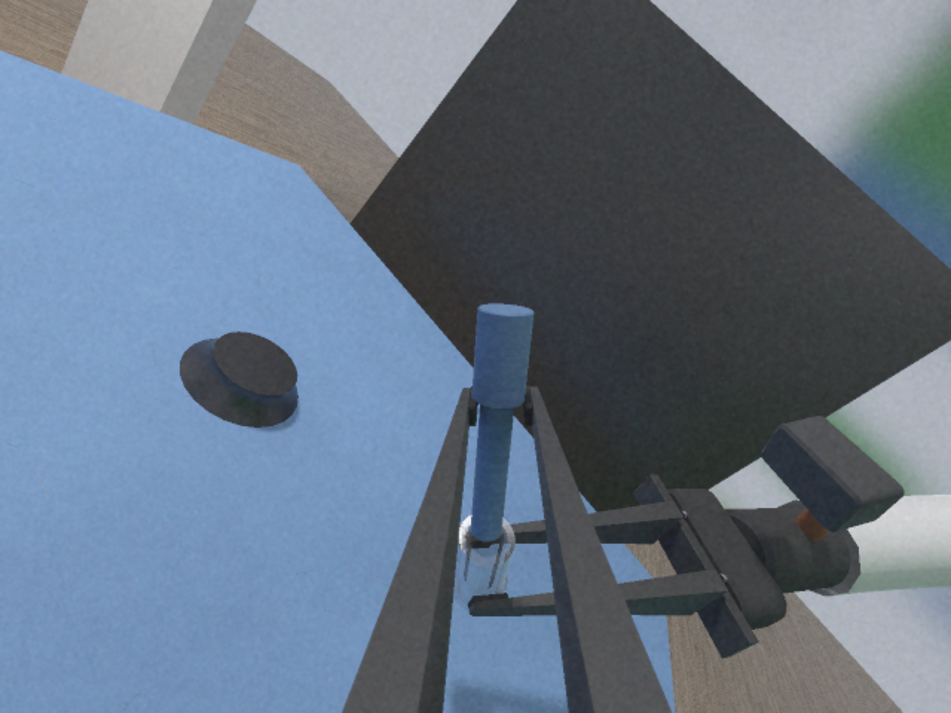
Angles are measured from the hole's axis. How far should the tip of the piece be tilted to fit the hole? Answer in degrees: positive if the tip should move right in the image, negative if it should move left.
-4.8°

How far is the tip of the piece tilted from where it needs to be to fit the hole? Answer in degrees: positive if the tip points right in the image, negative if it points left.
+4.8°

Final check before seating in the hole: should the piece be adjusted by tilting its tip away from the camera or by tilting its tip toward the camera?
It should be adjusted by tilting its tip 22.8° away from the camera.

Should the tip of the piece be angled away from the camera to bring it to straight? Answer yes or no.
yes
